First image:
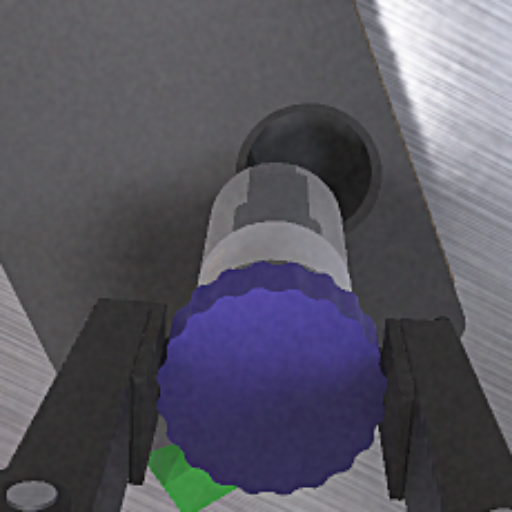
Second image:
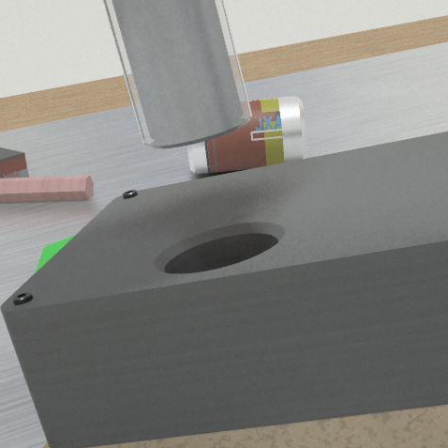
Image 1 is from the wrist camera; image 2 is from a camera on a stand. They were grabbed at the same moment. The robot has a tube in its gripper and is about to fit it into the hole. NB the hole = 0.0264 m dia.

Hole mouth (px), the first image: (308,175)
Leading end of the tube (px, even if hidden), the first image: (275,224)
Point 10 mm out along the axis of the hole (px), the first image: (309,189)
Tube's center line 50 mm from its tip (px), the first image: (273,329)
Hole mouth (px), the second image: (218,246)
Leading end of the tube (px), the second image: (198,132)
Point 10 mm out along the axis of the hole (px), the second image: (207,204)
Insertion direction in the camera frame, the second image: [0.24, 0.91, 0.33]
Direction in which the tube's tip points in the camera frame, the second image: [0.24, 0.91, 0.33]
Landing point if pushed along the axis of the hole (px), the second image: (225,236)
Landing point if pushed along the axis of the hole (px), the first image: (276,187)

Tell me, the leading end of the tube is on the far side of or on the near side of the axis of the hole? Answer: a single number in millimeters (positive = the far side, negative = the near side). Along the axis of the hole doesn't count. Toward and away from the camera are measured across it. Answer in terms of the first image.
2.4

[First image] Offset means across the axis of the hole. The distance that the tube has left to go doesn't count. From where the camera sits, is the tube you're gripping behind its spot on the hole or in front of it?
Behind

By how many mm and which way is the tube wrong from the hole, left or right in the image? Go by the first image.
6.7 mm left
